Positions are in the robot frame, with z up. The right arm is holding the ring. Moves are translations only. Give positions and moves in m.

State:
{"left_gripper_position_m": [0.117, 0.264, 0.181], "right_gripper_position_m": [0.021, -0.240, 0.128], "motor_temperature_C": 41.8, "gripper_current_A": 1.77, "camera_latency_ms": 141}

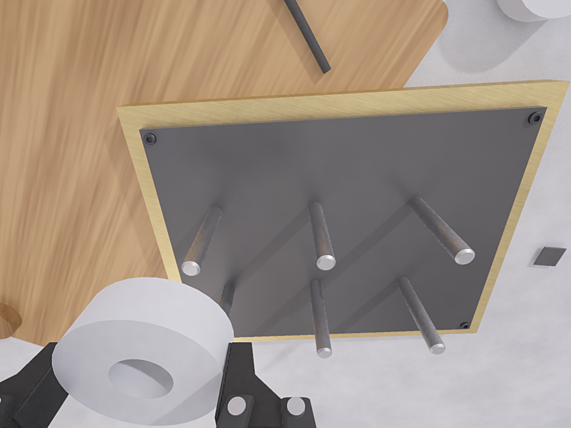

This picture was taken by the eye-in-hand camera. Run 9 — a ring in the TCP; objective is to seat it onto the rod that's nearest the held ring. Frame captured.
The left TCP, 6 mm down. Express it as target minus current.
[0.000, 0.000, -0.006]
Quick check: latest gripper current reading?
1.77 A
